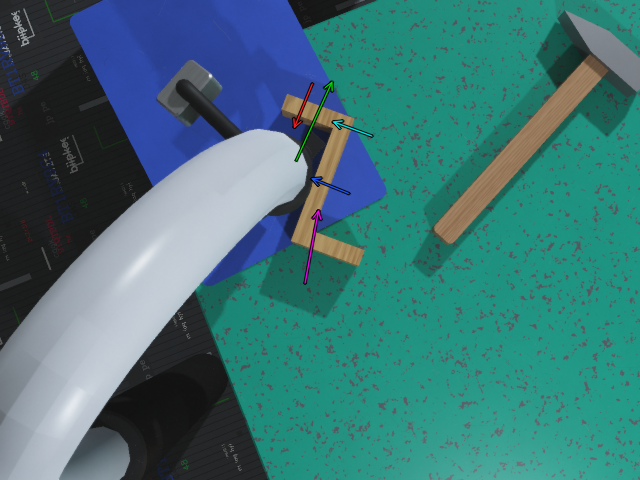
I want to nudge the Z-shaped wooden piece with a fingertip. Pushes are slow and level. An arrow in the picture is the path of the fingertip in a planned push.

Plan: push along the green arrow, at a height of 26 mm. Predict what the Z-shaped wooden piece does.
It slides, and turns clockwise by about 15° (seen from above).

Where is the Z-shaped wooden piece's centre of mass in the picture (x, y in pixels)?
(322, 181)
